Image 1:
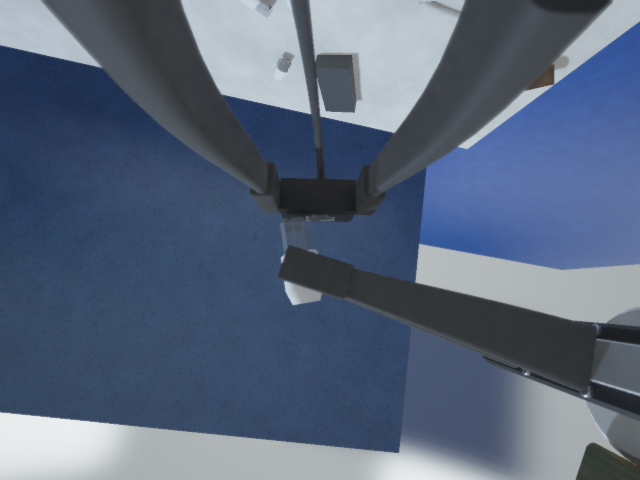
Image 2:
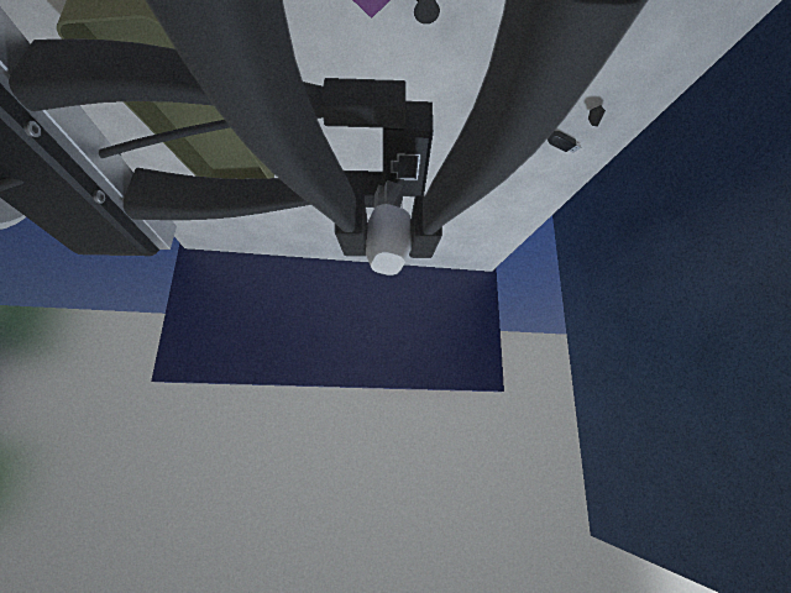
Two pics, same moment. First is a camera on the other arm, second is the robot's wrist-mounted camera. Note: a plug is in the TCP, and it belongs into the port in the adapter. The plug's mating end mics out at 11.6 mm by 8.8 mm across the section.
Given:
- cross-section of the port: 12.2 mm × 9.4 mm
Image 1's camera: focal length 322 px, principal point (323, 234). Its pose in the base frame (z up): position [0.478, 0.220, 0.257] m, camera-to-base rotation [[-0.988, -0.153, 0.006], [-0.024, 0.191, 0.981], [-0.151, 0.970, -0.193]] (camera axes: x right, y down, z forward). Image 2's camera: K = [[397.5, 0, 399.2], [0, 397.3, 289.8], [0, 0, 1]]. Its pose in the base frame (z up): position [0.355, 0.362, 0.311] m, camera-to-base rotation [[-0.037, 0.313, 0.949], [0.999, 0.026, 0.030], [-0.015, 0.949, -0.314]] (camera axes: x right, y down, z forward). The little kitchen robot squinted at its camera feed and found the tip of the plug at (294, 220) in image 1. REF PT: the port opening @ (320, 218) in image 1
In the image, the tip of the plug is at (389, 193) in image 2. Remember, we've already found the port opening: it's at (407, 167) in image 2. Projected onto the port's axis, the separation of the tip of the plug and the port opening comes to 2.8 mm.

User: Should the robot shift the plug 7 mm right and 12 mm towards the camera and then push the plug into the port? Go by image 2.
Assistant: No. Swing the plug's back end 10.4° away from the camera, pivoting on its tip. Turn it 19.9° counterclockwise, as seen from its back end. Then make that move, and guide it straight in.
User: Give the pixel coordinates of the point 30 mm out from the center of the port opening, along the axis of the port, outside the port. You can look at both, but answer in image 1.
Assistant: (318, 282)
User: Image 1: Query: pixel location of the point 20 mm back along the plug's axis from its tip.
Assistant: (300, 264)
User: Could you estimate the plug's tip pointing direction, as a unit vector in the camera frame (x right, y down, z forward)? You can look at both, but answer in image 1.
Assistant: [-0.16, -0.97, 0.19]
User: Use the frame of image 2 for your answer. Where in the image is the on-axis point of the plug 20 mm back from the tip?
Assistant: (388, 229)
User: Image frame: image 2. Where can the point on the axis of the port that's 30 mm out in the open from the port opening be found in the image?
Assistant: (408, 234)
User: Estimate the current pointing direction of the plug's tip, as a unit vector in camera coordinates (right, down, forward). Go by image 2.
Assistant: [0.01, -0.81, 0.59]
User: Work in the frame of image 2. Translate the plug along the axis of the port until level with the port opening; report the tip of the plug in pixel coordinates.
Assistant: (389, 187)
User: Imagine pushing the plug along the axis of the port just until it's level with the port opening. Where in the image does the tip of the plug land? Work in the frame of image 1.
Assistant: (294, 214)
